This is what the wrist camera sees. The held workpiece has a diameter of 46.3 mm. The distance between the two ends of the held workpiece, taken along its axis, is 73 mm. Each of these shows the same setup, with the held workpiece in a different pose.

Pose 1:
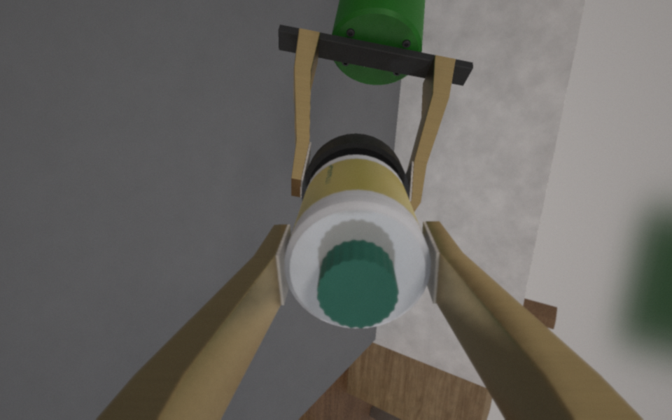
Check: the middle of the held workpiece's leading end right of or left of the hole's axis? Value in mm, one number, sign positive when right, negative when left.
0.0
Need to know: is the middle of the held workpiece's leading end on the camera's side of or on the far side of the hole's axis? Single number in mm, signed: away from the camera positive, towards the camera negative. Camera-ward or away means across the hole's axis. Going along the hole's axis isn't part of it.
0.0
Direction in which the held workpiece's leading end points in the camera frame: [0.04, -0.38, 0.92]

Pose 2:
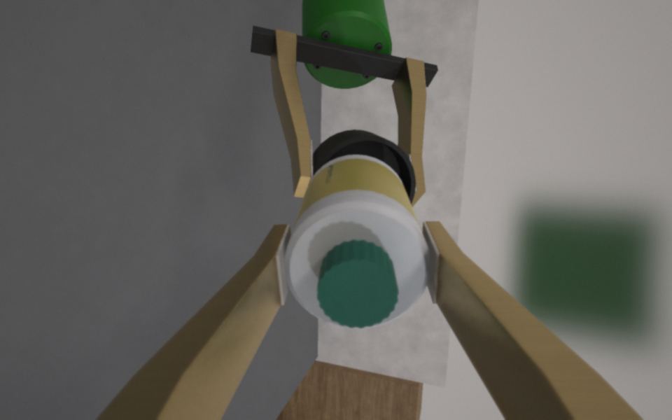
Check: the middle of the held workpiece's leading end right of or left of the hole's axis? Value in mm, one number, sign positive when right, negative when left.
-6.8
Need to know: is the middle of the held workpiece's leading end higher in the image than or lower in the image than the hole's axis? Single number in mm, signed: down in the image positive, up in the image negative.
3.4
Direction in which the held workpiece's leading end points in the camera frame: [0.04, -0.38, 0.92]

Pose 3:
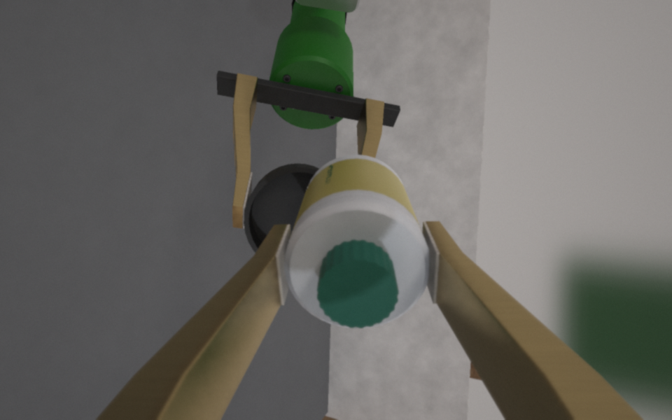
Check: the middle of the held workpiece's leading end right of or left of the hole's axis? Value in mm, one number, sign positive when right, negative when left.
25.7
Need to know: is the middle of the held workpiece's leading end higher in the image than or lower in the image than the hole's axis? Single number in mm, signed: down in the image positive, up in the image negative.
-10.0
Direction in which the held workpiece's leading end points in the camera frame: [0.04, -0.38, 0.92]

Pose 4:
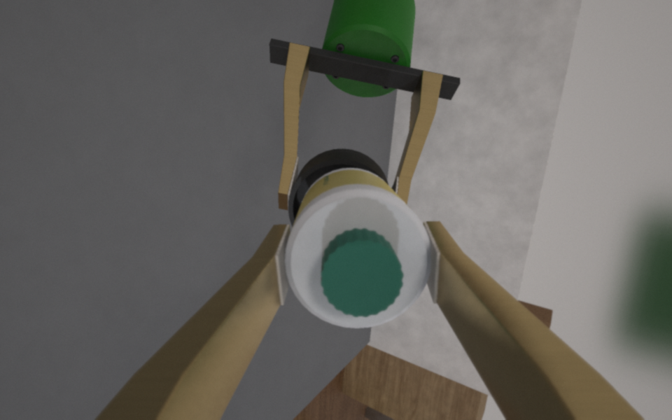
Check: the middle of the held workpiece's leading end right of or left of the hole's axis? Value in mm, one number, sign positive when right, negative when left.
4.4
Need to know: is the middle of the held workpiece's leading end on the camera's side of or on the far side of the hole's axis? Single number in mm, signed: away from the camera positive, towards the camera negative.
-1.4
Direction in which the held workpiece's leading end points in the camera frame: [-0.01, -0.22, 0.97]

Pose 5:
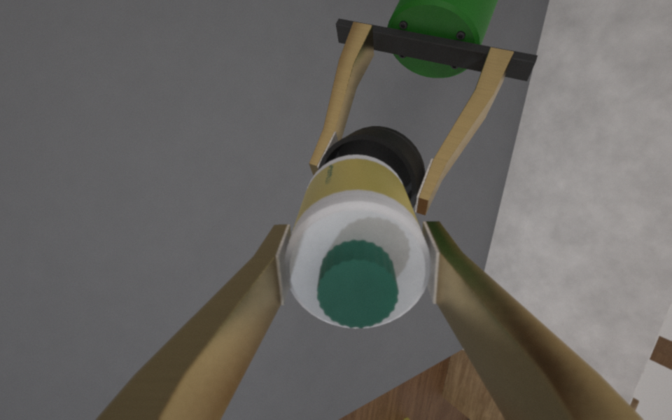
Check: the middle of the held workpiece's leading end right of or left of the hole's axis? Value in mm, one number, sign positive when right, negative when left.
1.5
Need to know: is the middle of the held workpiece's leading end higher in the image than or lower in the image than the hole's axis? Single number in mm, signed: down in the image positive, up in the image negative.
1.8
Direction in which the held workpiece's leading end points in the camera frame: [0.04, -0.38, 0.92]

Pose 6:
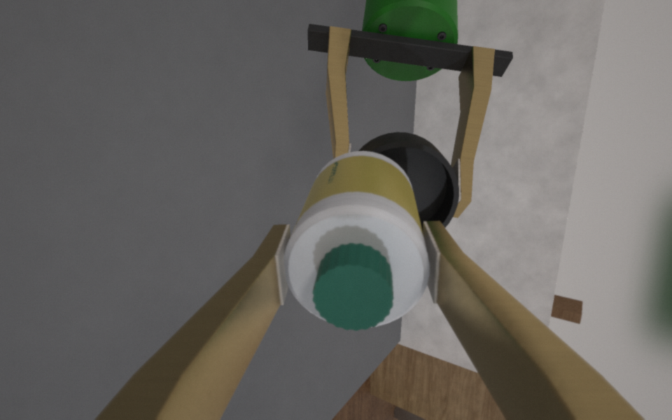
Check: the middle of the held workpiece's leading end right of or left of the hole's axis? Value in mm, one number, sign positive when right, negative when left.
-17.7
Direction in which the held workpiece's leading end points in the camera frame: [0.10, -0.42, 0.90]

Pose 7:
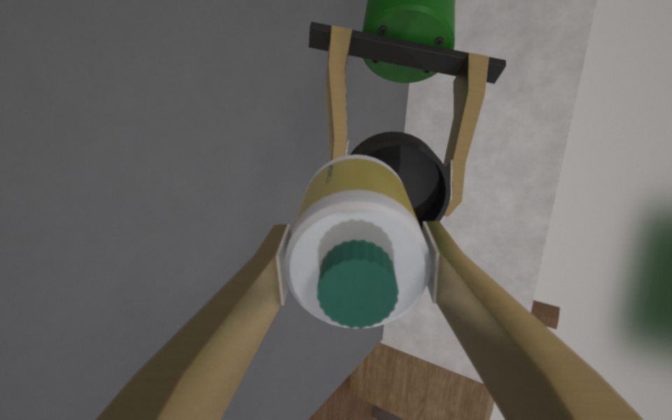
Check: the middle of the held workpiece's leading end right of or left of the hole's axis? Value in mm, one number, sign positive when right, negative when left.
-19.0
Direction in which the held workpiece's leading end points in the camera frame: [0.04, -0.38, 0.92]
